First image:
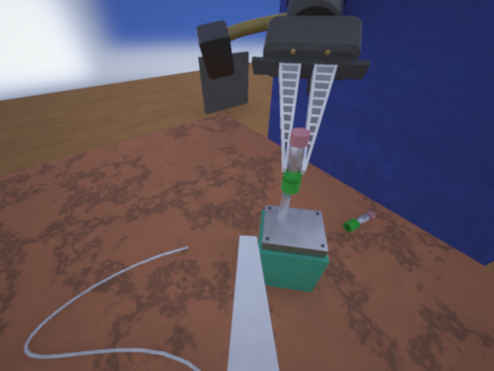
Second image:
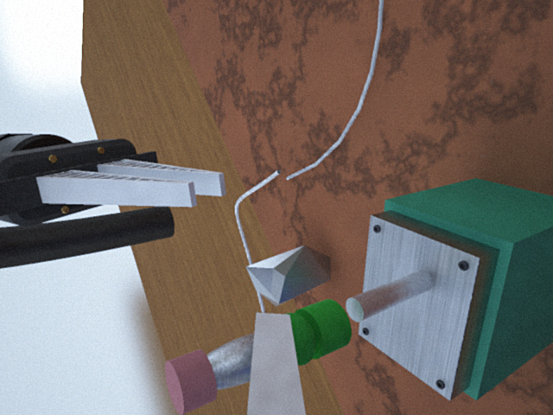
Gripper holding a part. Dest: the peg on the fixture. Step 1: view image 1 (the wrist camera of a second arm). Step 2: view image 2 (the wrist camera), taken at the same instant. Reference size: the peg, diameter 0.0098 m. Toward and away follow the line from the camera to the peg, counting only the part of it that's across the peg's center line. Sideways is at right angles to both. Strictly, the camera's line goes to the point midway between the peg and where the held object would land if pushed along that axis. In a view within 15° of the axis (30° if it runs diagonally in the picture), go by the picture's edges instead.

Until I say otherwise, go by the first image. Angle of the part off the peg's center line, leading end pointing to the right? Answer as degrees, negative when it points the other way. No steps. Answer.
1.1
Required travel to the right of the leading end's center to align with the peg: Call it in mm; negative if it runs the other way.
-2
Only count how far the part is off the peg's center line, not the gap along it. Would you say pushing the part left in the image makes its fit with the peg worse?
No
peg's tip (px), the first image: (286, 195)
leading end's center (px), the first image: (289, 188)
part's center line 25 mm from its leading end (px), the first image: (293, 169)
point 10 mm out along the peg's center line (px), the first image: (287, 188)
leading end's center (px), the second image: (335, 322)
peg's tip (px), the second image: (354, 309)
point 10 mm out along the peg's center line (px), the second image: (335, 317)
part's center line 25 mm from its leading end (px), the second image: (282, 343)
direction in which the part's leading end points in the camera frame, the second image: [0.84, -0.15, 0.53]
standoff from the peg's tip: 10 mm
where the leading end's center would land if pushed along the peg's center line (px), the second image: (353, 314)
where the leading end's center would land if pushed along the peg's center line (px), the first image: (288, 195)
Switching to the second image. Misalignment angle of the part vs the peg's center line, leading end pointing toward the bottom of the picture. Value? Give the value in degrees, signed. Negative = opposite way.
1.2
